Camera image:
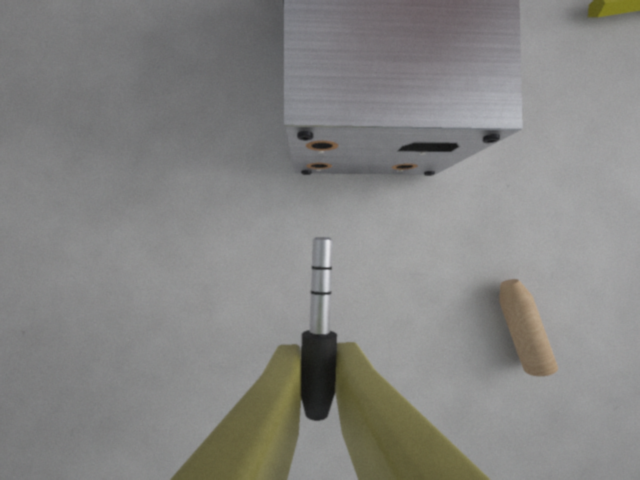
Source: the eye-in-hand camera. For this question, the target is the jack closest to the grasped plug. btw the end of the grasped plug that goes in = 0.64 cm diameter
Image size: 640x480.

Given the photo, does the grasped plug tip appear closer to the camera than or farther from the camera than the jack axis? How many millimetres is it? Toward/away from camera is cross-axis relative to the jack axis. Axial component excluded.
closer, 1.0 mm
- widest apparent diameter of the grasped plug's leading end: 14 px
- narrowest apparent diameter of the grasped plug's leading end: 0 px
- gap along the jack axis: 29.0 mm
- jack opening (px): [322, 145]
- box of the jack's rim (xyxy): [311, 142, 332, 149]
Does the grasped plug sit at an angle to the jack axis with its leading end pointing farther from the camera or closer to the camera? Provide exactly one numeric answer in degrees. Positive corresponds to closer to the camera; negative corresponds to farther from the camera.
0
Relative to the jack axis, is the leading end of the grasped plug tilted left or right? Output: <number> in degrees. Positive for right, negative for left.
2
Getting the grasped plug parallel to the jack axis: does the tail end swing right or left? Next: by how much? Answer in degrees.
right, 2°
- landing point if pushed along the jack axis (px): [322, 144]
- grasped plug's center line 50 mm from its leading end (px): [317, 400]
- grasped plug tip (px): [322, 237]
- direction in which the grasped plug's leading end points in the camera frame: [0.03, -1.00, 0.03]
